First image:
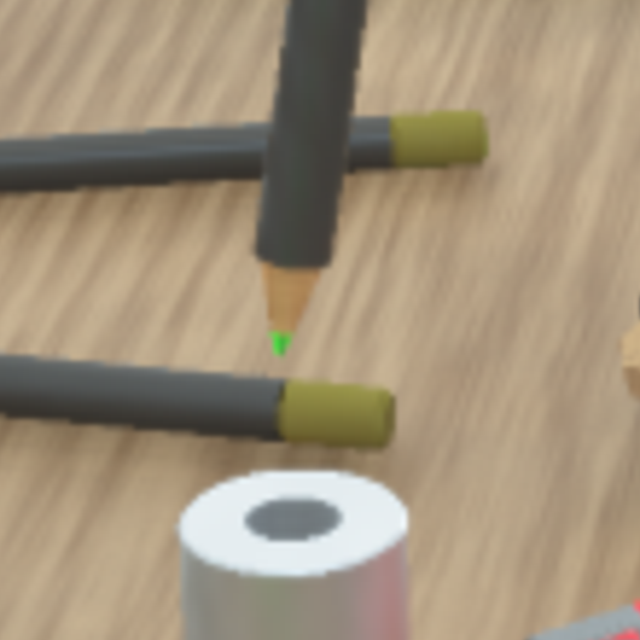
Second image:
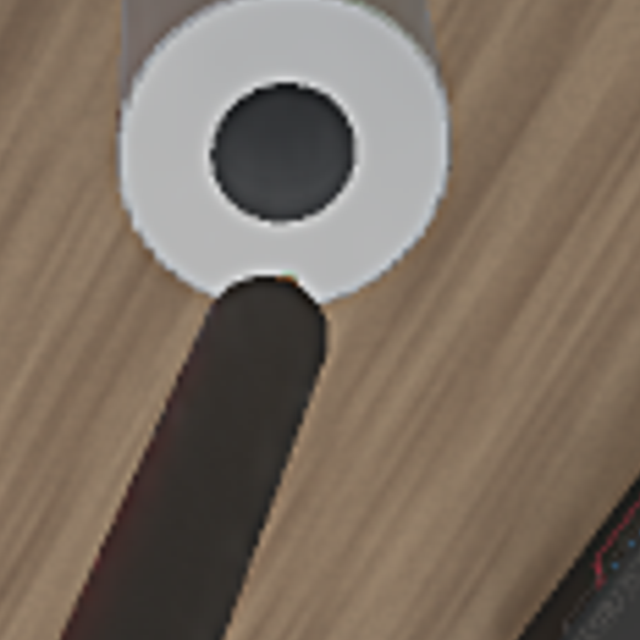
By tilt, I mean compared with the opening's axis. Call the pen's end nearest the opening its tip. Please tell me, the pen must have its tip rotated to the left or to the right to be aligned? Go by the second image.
To the left.
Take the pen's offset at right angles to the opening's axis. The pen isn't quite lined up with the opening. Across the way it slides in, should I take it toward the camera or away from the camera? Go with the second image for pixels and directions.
toward
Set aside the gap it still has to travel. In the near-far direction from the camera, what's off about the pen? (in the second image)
It's too far from the camera.
